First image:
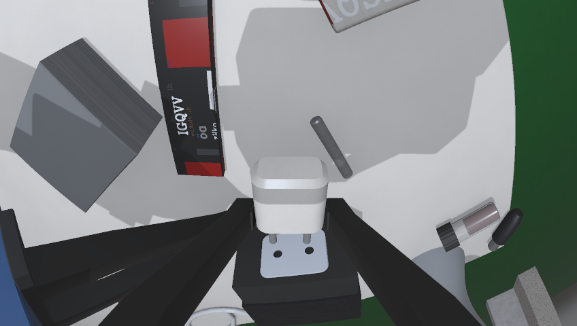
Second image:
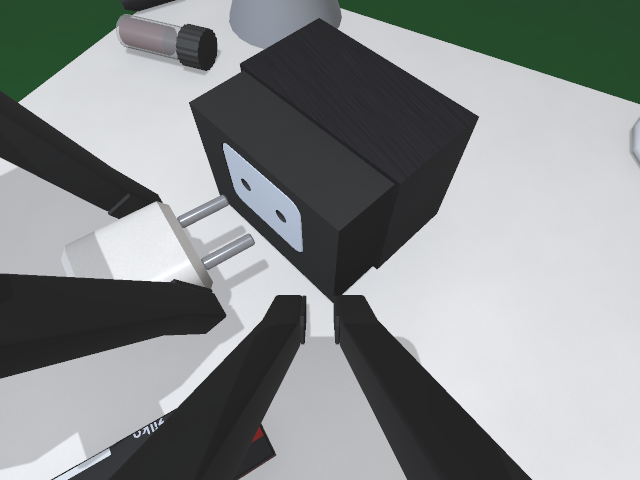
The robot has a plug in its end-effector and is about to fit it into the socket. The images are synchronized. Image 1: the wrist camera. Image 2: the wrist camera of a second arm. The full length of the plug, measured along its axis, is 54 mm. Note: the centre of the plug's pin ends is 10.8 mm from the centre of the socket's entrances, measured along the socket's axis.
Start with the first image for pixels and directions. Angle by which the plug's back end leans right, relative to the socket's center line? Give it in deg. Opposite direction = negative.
+11

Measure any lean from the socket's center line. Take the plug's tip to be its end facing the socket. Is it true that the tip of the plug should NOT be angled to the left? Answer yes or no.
yes

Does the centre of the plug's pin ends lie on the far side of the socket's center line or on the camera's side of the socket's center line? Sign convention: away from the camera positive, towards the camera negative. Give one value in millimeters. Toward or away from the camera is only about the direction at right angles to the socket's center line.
+0.2
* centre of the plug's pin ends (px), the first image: (289, 241)
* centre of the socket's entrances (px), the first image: (293, 252)
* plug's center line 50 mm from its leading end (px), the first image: (289, 173)
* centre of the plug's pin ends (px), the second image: (239, 218)
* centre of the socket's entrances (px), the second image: (263, 200)
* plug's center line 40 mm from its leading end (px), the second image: (127, 276)
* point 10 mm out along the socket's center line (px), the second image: (240, 216)
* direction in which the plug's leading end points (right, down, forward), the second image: [0.84, -0.48, 0.26]
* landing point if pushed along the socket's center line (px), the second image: (263, 200)
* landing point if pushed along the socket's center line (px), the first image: (293, 252)

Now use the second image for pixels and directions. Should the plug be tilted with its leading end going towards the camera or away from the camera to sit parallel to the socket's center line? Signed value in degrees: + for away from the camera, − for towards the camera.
+7

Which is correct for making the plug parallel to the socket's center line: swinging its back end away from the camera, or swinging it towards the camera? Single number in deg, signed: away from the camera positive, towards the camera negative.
-7
